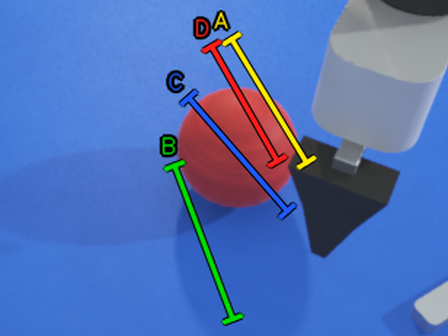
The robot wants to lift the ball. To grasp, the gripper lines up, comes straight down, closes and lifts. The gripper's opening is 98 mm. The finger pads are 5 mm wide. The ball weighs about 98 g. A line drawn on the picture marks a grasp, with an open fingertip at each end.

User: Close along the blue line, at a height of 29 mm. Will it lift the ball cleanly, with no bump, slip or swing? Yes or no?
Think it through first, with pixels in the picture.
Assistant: Open fingertips: (188, 97) and (287, 211)
Way in: clear.
The fingers overlap it by 38 mm from their tips.
Width at the pads: 67 mm
Once gripped, the pads press on it head-on.
Weight: about 98 g
Center of mass: (236, 147), 1 mm horizontally from the middle of where it's gripped
The pads can hold that.
Answer: Yes
